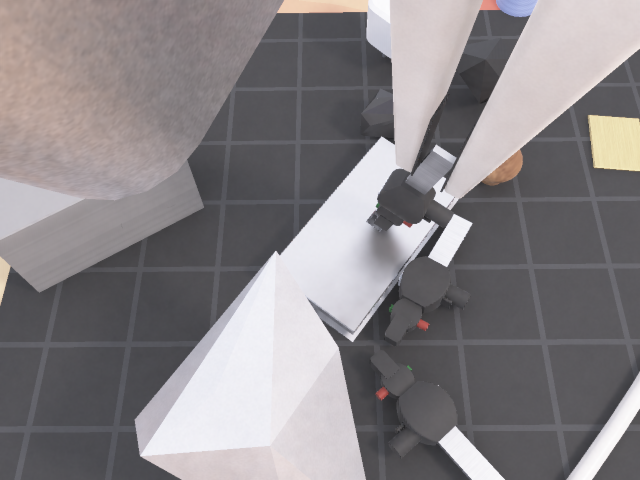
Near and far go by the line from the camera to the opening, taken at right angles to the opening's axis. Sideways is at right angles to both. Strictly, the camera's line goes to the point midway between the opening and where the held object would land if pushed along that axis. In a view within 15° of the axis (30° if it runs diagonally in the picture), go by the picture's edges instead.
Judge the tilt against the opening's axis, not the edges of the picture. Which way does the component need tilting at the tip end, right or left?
Right

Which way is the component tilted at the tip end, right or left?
Left

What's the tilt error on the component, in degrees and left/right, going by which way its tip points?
10° left

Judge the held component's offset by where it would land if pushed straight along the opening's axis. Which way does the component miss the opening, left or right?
right

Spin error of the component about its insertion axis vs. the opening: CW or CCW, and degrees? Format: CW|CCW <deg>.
CCW 7

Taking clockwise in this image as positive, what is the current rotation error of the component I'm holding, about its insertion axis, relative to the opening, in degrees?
-7°

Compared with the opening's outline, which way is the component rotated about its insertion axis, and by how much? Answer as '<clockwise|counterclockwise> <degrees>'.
counterclockwise 7
